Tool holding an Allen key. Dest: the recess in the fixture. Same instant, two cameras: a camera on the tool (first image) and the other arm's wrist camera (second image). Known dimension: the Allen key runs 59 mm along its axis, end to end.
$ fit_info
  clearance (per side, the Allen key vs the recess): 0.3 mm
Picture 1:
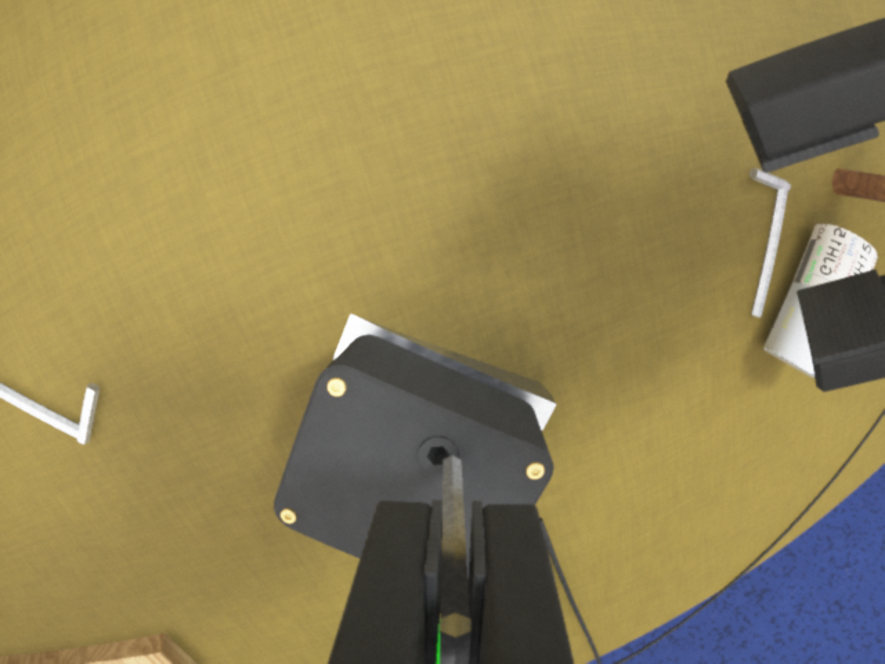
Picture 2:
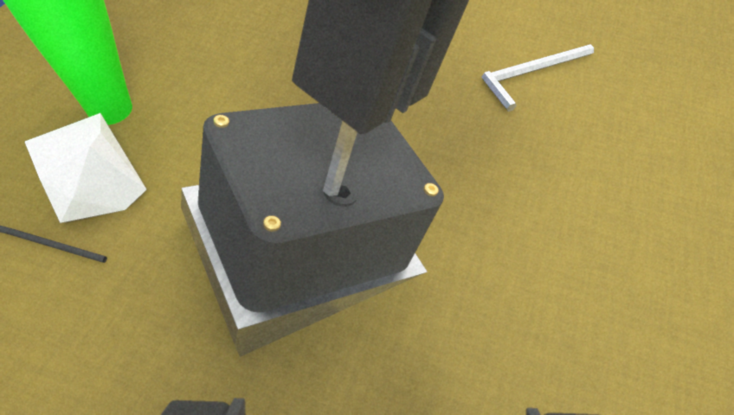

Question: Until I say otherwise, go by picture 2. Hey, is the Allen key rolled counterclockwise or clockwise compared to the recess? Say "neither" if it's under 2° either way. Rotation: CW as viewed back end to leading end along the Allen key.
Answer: counterclockwise
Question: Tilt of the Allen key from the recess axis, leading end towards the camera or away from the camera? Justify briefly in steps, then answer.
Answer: If it were straight, the Allen key would be seen about 46° from end-on
It's seen about 44° from end-on
Its back end leans 46 - 44 = 2° towards the camera, so its leading end points away from the camera
Answer: away
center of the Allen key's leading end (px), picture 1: (452, 463)
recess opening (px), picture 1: (438, 455)
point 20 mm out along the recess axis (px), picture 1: (433, 498)
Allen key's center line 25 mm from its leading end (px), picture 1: (453, 520)
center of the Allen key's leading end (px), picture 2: (330, 190)
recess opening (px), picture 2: (341, 191)
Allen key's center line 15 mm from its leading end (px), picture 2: (342, 153)
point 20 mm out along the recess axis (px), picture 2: (358, 139)
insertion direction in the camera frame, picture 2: [-0.26, 0.66, 0.70]
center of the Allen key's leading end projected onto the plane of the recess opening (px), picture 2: (329, 193)
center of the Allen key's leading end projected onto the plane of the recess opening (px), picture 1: (452, 461)
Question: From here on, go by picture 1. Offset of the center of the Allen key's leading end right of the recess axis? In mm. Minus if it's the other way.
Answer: +3.5
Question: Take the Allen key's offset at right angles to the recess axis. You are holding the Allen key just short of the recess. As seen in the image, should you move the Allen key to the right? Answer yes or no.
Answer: No
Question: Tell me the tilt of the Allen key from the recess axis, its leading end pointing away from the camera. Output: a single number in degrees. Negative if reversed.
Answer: 0
